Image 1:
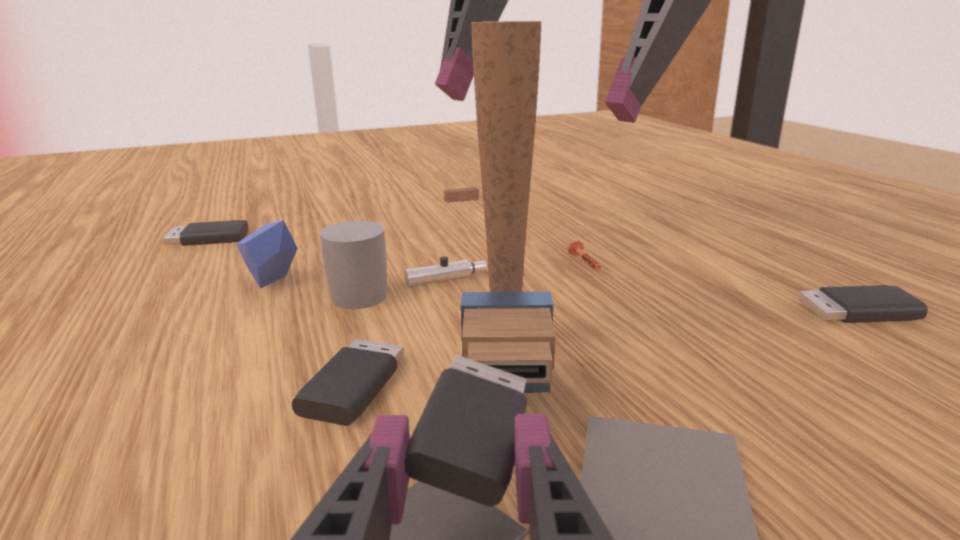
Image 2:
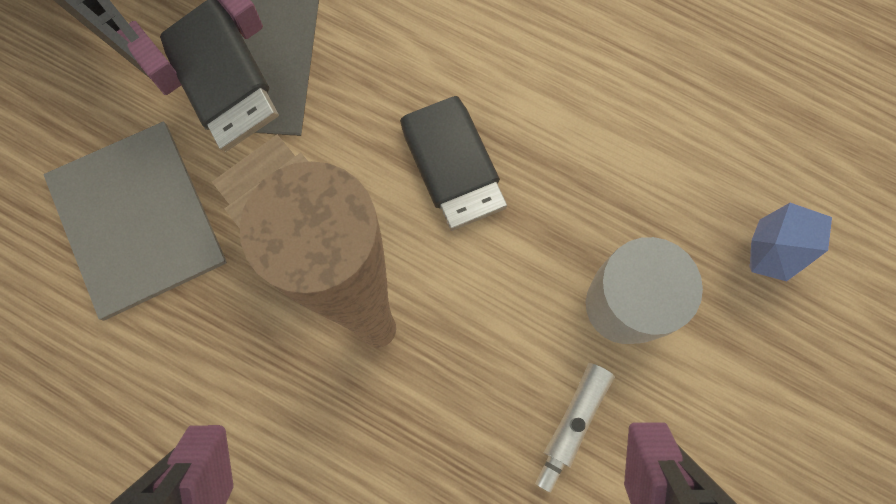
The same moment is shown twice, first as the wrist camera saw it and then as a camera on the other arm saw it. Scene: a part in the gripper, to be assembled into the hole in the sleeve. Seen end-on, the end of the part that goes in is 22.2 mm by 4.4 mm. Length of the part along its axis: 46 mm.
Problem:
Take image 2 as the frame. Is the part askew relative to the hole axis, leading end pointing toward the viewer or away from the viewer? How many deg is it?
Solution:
1 deg away
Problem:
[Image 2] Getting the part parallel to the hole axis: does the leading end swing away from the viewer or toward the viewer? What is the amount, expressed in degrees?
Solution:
1 deg toward
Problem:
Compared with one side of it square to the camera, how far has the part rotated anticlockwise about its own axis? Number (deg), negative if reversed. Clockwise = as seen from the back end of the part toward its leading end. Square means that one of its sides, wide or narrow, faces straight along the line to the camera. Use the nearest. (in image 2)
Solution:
-19
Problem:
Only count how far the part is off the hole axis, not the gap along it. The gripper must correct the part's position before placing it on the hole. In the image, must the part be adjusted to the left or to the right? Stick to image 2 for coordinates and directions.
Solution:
To the left
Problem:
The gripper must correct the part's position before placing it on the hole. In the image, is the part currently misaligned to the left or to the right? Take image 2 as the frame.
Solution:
To the right
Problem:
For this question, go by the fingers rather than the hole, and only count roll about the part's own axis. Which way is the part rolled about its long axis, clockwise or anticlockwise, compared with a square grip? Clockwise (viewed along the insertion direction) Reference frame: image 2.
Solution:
Clockwise
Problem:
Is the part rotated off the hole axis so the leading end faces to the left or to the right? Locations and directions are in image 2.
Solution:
Left
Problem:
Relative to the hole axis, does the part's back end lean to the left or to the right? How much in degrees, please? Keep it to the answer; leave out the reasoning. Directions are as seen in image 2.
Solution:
10 deg right
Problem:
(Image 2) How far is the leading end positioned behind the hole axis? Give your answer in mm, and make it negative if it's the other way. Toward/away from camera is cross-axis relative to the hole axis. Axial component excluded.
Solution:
-3.7
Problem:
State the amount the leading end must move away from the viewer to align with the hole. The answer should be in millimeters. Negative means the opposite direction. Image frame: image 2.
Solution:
3.7
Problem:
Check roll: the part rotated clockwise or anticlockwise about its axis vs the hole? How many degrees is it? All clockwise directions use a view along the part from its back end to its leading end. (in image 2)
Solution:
16 deg clockwise
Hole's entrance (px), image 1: (509,371)
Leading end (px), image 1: (489,372)
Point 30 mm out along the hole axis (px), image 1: (513,434)
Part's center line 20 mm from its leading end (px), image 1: (475,411)
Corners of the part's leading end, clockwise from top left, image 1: (455,354), (526,378), (522,390), (452,366)
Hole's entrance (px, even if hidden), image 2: (248,162)
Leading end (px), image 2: (249,132)
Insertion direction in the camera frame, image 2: [0.64, 0.75, -0.19]
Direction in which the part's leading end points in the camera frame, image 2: [0.49, 0.85, -0.19]
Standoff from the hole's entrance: 6.3 mm
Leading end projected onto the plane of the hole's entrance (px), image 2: (260,146)
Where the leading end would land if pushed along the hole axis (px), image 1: (489,361)
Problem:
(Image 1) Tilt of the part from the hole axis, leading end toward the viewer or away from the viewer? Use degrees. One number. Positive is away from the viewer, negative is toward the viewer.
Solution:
2
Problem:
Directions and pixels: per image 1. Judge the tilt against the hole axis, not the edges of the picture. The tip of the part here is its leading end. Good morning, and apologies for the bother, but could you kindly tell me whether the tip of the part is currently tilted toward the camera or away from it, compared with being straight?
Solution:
Away
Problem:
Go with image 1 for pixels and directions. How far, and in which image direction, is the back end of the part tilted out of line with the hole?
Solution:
10° to the left
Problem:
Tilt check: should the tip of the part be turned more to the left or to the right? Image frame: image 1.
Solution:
left
